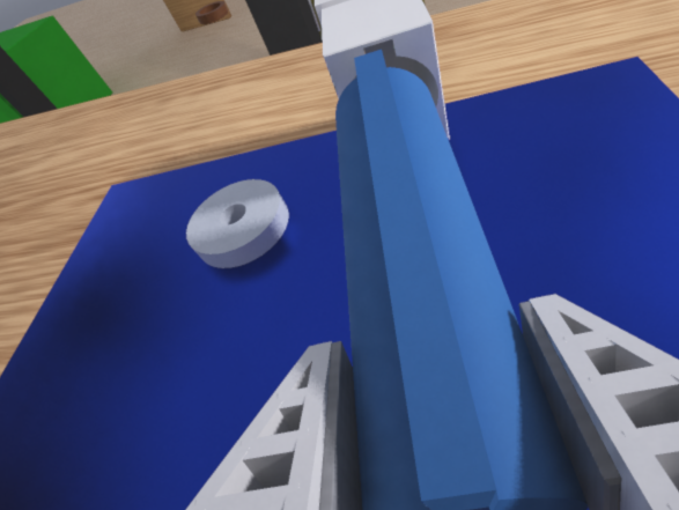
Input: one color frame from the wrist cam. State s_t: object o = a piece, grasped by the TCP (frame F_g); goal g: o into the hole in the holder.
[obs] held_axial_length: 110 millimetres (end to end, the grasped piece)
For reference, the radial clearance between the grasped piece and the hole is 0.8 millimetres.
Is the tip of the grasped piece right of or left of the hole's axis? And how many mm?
Left, 4 mm
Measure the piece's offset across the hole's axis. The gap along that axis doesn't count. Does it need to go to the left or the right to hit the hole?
right
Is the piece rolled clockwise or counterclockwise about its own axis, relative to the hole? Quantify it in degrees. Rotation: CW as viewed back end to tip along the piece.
0.0°
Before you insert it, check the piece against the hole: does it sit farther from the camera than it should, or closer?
Closer
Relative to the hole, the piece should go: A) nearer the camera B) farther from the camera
B
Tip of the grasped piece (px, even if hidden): [383, 112]
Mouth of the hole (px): [392, 101]
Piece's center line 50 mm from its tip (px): [408, 224]
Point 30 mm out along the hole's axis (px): [405, 153]
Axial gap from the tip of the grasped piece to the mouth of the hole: 14 mm
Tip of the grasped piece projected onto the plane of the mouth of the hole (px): [378, 90]
